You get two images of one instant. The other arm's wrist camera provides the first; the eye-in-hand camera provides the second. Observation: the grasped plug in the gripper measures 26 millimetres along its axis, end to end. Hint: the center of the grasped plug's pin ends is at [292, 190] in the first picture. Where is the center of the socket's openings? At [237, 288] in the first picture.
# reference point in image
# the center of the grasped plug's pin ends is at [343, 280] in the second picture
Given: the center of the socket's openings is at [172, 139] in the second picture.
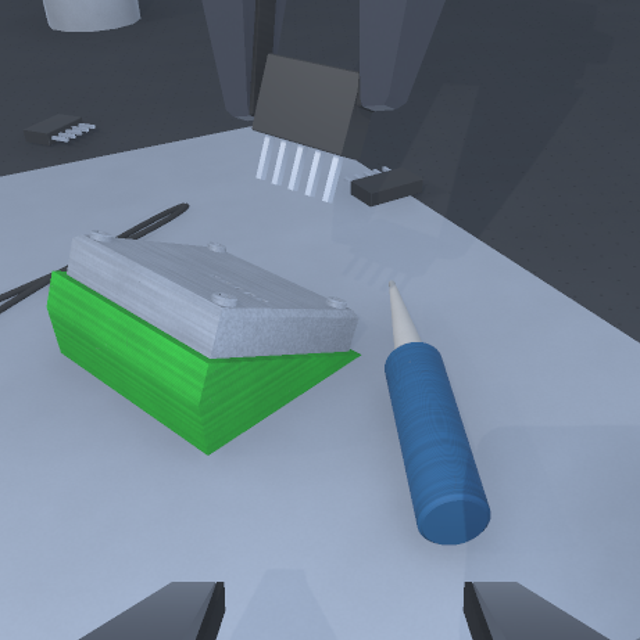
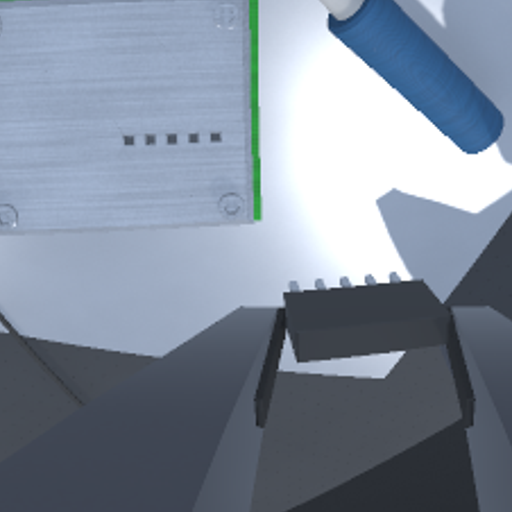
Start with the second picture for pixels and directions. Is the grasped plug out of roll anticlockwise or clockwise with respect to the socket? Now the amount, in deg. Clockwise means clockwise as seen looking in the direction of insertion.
0°
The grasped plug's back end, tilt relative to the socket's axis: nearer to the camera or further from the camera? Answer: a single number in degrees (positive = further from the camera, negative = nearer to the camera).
0
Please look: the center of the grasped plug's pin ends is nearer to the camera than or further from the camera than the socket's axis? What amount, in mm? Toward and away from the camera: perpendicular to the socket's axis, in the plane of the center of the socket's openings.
Further, 31.2 mm
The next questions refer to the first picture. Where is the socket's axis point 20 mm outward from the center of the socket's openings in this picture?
[254, 217]
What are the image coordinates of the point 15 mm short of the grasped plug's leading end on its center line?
[309, 118]
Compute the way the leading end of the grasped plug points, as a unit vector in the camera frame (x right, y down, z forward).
[-0.26, 0.92, 0.30]
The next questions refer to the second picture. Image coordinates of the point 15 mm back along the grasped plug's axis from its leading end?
[360, 312]
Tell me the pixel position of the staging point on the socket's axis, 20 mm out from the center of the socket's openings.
[169, 158]
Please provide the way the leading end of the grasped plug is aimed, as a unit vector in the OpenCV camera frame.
[-0.24, -0.21, 0.95]
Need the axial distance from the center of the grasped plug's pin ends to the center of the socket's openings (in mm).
32.7 mm
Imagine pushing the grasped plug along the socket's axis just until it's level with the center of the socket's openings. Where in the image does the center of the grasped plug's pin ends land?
[314, 228]
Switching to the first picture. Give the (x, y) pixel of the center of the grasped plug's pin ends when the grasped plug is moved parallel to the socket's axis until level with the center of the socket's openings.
[257, 331]
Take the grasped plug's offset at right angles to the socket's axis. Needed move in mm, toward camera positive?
-40.1 mm
